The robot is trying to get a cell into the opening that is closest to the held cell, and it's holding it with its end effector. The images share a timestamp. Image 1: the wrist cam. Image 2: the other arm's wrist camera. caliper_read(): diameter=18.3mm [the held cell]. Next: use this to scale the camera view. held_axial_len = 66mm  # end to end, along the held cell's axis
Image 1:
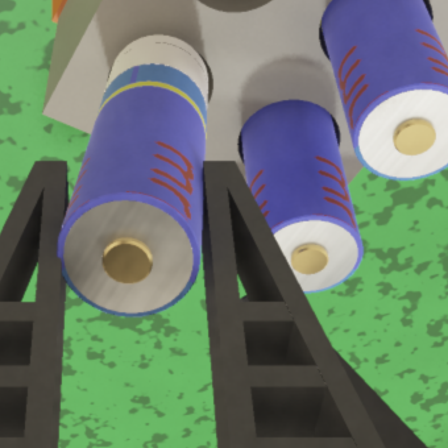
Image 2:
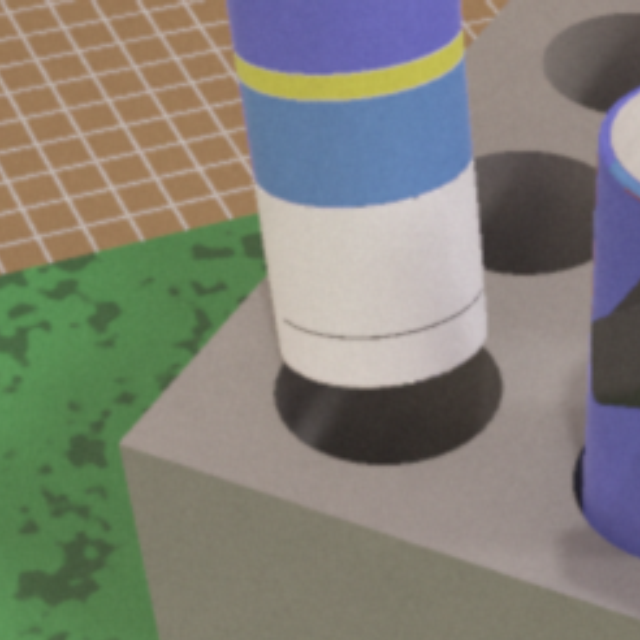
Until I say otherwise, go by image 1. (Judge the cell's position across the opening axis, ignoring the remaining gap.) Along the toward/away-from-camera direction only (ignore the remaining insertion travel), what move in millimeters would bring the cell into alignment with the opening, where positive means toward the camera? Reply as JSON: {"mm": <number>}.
{"mm": -2.8}

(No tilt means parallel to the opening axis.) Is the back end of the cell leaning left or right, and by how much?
Left, 3°

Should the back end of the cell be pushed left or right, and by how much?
Right, 3°

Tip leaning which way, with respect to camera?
Away from the camera.
